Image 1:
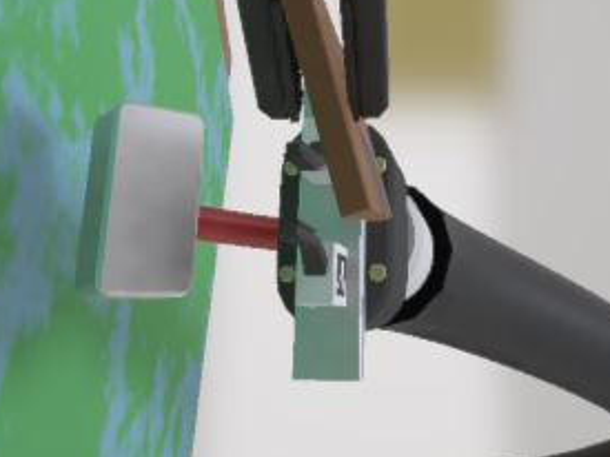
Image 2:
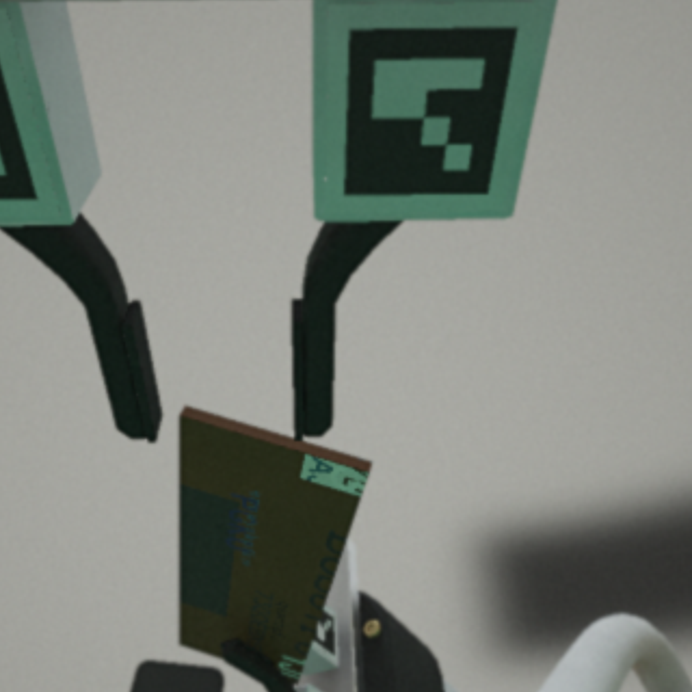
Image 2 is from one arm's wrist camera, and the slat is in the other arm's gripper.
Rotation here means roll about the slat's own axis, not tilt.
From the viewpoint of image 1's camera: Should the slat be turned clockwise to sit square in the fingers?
yes
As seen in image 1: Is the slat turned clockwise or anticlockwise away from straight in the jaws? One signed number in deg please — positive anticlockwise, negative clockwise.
+16
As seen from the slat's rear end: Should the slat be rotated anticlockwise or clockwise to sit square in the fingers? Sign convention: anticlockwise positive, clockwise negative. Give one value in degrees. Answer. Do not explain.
-16
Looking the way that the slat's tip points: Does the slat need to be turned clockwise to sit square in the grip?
yes
